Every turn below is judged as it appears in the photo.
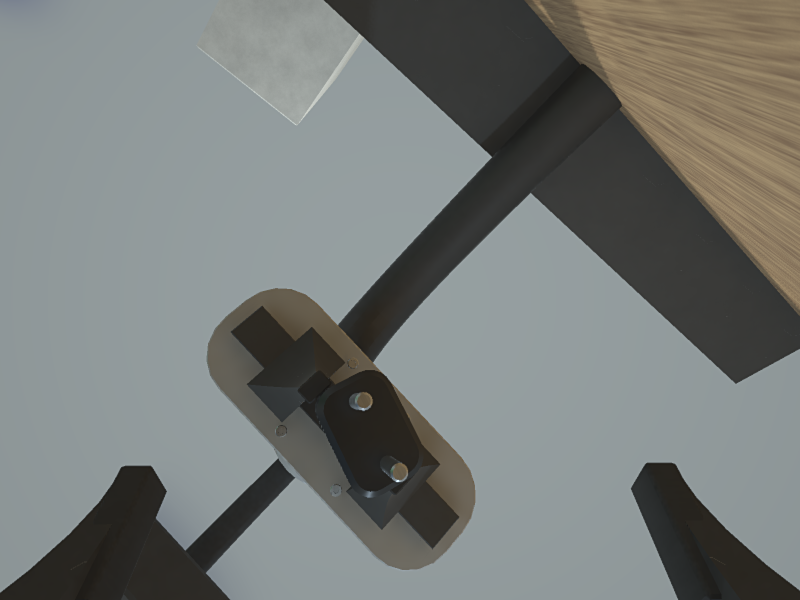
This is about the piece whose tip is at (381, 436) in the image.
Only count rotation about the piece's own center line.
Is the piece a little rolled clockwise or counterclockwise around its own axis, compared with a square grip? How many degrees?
Clockwise, 16°
